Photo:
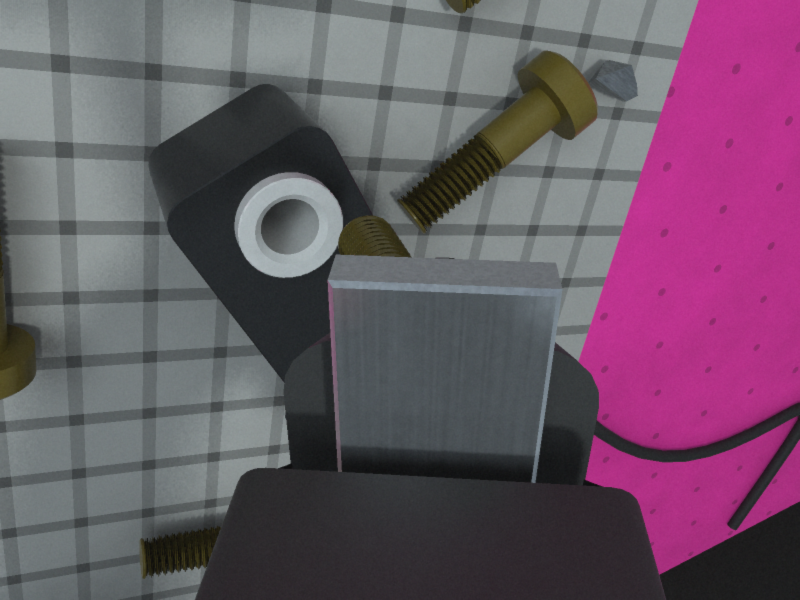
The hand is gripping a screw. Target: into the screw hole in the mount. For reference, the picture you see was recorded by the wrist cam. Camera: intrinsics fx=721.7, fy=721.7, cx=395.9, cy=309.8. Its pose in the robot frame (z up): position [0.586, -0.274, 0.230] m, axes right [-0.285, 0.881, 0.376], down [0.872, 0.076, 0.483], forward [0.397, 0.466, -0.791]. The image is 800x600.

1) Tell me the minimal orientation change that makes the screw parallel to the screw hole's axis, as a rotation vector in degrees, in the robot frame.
[-7, 0, 0]
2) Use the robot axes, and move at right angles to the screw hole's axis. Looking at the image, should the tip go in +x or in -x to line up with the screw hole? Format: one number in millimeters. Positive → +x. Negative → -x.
+5
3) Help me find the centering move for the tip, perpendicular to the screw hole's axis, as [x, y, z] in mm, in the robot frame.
[4.6, -15.8, 0.0]
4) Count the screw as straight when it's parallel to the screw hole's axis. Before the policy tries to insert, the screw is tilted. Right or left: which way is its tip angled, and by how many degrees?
Right, 7 degrees
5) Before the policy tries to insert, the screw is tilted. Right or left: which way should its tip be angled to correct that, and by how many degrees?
Left, 7 degrees
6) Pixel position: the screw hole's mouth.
(292,230)
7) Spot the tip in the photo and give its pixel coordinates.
(366,242)
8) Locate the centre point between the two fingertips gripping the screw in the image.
(440,354)
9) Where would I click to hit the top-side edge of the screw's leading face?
(365,216)
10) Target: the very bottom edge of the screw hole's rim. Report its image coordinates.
(294,257)
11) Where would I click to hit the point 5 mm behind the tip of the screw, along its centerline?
(370,249)
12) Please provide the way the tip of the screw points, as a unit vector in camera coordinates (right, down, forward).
[-0.26, -0.47, 0.84]
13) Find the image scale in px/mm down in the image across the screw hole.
3.3
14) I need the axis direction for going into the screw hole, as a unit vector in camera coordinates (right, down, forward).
[-0.38, -0.48, 0.79]
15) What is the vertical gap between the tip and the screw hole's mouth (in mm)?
13 mm
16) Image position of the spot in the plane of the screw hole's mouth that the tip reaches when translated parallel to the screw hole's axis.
(349,222)
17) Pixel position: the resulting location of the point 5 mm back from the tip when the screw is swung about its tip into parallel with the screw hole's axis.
(372,249)
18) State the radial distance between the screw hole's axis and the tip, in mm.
16 mm
